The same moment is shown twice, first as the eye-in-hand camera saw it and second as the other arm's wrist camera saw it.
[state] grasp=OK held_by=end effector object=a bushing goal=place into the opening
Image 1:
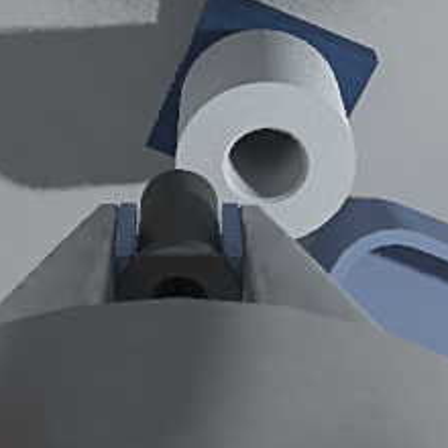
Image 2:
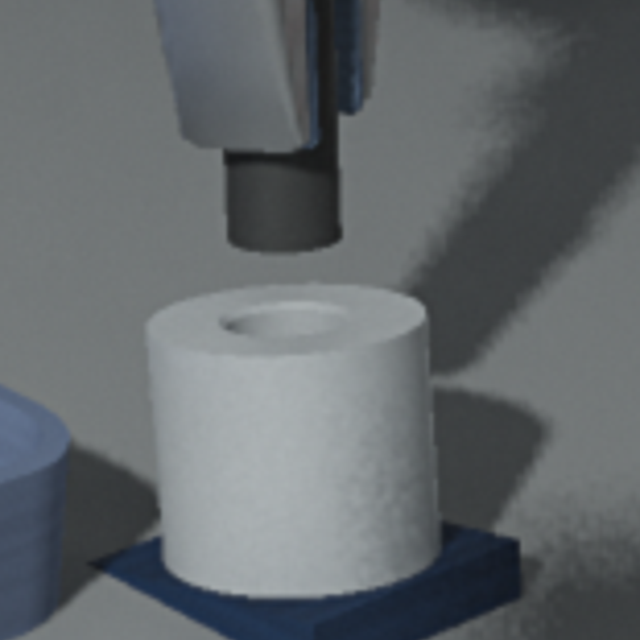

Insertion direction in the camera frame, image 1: [0.02, -0.42, 0.91]
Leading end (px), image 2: [284, 237]
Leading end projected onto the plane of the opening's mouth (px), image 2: [287, 284]
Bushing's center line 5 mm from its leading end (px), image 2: [282, 188]
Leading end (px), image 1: [179, 204]
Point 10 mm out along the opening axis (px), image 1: [268, 197]
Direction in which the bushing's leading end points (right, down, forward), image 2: [0.07, 0.98, 0.21]

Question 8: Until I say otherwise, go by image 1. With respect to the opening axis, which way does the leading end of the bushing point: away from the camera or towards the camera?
Away
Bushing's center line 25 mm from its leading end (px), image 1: [179, 293]
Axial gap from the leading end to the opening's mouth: 5 mm

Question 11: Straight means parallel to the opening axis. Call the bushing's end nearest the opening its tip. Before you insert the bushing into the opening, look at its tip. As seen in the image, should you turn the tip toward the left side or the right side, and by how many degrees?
The right side, 1.6 degrees

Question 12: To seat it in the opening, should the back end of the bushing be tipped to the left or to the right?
left

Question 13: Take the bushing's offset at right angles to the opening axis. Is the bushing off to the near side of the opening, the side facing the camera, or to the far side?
far
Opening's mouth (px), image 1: [265, 165]
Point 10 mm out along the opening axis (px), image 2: [277, 216]
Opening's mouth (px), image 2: [285, 318]
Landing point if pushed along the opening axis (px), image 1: [180, 189]
